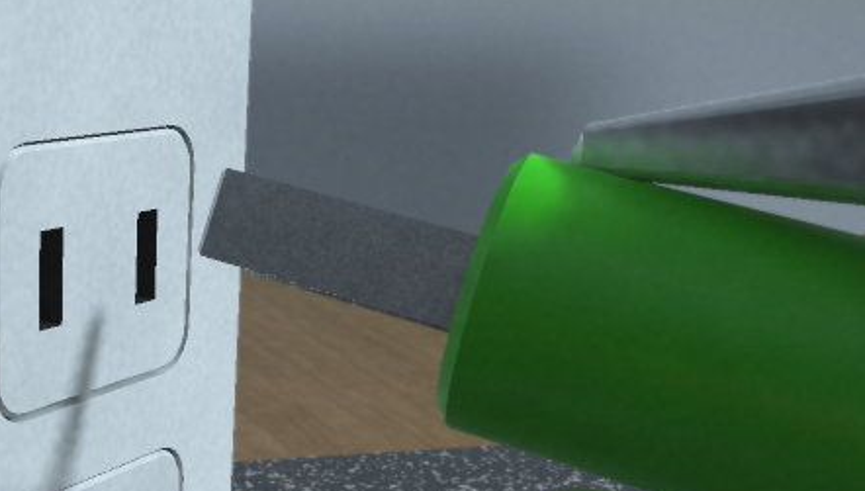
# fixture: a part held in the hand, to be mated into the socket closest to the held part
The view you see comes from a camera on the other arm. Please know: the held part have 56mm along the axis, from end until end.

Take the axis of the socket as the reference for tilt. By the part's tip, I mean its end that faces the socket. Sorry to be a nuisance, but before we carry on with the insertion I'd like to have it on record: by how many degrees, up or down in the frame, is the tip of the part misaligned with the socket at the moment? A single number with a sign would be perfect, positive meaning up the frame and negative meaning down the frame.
+8°
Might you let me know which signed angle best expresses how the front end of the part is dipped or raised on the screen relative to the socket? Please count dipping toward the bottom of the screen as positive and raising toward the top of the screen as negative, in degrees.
-8°
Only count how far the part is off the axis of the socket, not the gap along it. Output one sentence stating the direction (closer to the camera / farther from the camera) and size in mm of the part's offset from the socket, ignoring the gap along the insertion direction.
The part is 1 mm closer to the camera.
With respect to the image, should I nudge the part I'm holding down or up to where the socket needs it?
down
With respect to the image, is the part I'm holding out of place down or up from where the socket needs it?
up
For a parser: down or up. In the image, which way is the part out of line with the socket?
up
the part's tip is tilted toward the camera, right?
yes
